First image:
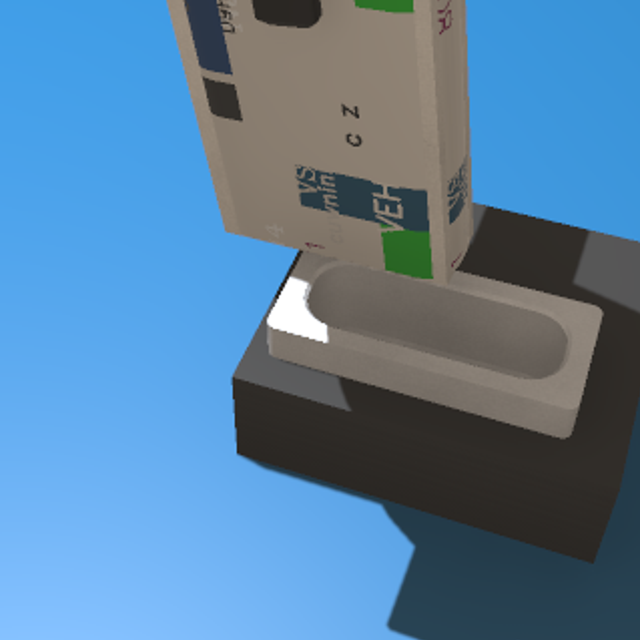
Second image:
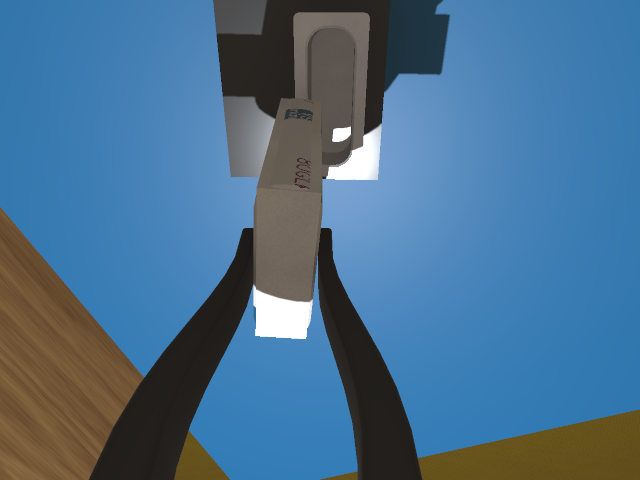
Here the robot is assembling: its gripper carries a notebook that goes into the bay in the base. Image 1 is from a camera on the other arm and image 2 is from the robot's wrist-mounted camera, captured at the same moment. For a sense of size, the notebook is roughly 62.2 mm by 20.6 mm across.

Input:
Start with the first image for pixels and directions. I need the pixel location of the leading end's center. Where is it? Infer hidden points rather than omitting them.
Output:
[348, 233]
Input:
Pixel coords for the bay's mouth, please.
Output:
[435, 316]
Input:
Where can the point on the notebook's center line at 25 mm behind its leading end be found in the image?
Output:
[337, 158]
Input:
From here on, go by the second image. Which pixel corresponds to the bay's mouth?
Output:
[330, 101]
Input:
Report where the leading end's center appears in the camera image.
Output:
[297, 159]
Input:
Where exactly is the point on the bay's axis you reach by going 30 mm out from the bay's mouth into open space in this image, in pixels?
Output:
[327, 113]
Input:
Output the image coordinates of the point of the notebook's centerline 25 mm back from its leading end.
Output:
[294, 182]
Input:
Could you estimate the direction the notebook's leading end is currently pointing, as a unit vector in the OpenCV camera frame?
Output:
[0.00, -0.57, 0.82]
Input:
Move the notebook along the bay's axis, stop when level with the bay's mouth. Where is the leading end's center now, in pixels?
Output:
[298, 157]
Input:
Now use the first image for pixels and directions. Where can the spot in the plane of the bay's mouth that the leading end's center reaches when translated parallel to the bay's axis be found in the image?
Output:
[347, 245]
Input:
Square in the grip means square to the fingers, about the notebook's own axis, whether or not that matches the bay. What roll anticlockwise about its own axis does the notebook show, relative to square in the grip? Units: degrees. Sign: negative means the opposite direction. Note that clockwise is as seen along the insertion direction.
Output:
-5
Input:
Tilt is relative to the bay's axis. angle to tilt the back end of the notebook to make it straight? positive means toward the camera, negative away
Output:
-2°
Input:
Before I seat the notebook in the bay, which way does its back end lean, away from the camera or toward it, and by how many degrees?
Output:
Toward the camera, by 2 degrees.
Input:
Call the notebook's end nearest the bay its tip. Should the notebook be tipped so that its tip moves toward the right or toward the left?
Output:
Its tip should move toward the left.
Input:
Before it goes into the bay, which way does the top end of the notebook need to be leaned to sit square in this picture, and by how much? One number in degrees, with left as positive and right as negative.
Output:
-7°
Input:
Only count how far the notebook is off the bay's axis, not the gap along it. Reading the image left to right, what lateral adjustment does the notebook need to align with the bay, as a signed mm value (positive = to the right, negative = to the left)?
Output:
+23.1 mm
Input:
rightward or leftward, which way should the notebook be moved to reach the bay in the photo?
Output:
rightward
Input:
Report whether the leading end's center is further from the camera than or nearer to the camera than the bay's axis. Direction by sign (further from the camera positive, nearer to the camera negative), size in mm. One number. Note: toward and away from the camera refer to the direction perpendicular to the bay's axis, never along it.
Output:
22.4
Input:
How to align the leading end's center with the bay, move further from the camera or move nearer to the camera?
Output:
Nearer
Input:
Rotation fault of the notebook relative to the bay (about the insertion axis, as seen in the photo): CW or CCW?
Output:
CW
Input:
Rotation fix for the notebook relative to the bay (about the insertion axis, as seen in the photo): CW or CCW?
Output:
CCW
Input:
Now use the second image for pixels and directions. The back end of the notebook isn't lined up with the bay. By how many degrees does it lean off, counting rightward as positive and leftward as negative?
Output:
+3°
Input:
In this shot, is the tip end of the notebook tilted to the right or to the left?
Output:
It's tilted to the left.
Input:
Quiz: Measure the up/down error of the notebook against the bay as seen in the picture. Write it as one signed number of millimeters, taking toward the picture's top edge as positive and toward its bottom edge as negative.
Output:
-27.8 mm
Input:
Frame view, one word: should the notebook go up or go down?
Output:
up
